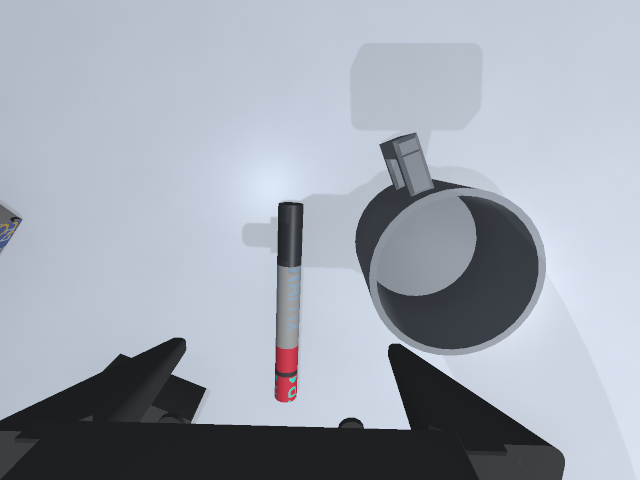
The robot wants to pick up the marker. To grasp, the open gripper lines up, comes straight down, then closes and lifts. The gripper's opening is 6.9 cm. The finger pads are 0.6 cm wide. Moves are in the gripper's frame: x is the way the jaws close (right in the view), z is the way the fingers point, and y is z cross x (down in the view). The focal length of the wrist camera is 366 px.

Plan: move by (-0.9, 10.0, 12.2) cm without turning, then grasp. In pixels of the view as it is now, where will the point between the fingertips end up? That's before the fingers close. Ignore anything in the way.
(289, 385)

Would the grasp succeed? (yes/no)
yes

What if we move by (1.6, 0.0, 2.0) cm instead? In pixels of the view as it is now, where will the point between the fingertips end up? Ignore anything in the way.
(332, 323)

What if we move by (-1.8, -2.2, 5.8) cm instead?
(262, 244)

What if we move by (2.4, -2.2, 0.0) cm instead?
(361, 288)
